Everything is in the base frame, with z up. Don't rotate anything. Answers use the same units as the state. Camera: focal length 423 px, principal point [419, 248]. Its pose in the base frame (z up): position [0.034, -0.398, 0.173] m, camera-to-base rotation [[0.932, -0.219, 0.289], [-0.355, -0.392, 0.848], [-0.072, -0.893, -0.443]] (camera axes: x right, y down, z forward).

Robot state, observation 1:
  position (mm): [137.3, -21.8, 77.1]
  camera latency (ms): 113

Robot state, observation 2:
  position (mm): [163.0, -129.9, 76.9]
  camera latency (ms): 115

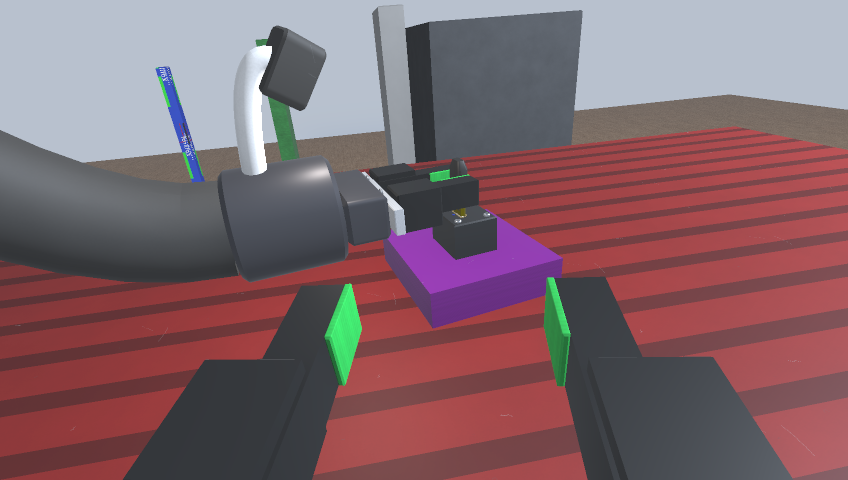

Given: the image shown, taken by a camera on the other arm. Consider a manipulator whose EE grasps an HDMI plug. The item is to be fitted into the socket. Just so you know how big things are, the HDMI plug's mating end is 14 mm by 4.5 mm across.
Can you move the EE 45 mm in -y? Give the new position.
[163.0, -174.9, 76.9]

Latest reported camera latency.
115 ms

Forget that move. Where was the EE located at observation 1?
[137.3, -21.8, 77.1]

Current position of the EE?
[163.0, -129.9, 76.9]
